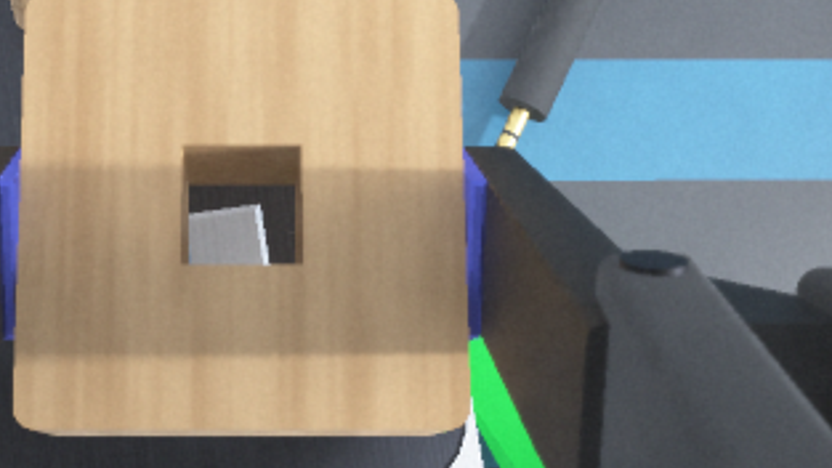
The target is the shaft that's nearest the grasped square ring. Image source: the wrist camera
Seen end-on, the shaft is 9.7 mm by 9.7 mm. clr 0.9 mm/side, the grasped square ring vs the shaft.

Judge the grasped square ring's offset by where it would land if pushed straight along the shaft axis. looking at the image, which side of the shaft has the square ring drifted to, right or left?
right

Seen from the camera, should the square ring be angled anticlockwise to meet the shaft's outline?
Yes

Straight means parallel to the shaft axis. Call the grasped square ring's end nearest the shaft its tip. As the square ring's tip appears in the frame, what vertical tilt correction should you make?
Tip tilted up

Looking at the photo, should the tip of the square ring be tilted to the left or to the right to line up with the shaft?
To the left.

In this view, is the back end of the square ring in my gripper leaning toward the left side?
Yes

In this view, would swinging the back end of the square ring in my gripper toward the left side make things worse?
Yes
